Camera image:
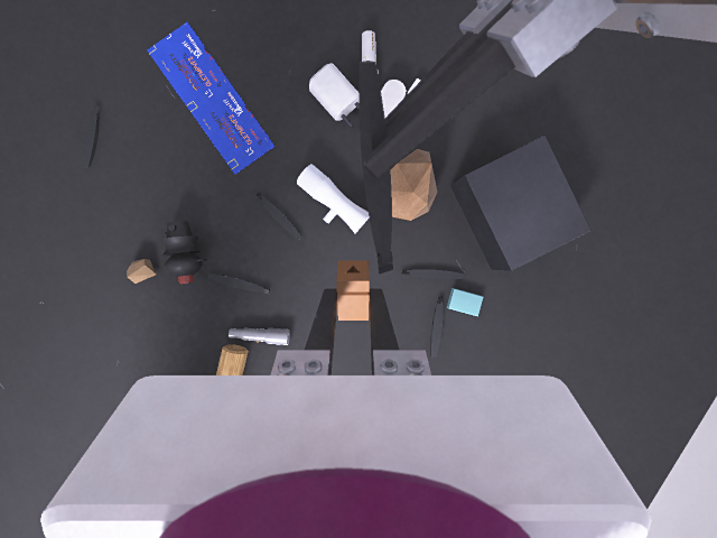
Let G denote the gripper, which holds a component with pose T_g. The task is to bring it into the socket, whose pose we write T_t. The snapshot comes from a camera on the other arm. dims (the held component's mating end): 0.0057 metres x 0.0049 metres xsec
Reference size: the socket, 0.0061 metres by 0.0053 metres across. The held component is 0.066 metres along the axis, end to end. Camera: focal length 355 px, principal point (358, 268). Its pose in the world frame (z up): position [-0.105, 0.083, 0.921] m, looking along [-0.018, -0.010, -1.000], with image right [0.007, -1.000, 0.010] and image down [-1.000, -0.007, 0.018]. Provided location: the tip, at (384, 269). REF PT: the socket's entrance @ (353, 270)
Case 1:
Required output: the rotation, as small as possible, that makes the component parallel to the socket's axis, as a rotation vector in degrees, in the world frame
[4, -1, -5]

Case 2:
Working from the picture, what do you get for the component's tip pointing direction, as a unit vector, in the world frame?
[-0.81, -0.12, -0.58]

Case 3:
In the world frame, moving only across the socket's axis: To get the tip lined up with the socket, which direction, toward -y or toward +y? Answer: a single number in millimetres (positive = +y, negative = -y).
11.6

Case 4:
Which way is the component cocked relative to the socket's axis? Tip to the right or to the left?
Right

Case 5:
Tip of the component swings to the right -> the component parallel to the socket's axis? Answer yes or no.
No

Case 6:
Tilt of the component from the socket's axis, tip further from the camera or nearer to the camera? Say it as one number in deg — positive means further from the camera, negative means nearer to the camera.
-0.3

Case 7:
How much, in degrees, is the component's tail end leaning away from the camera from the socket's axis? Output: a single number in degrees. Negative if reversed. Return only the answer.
0.3

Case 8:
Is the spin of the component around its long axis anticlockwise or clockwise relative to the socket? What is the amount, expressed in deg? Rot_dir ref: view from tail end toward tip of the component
Unclear from this view: somewhere between 12.0 deg anticlockwise and 44.0 deg anticlockwise. A closer look or another angle would help.

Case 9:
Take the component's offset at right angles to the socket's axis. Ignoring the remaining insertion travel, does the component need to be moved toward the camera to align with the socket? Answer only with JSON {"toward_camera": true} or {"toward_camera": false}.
{"toward_camera": false}

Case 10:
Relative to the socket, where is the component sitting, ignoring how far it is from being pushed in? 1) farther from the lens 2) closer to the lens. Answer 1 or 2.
2

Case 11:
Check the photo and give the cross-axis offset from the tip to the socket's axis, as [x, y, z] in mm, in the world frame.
[8.1, 11.6, -11.4]
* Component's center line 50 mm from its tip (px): (372, 128)
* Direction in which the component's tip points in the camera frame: [0.11, 0.80, 0.59]
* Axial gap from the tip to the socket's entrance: 10.7 mm
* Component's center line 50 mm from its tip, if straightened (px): (392, 127)
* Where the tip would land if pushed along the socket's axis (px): (383, 292)
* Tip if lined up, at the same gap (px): (352, 248)
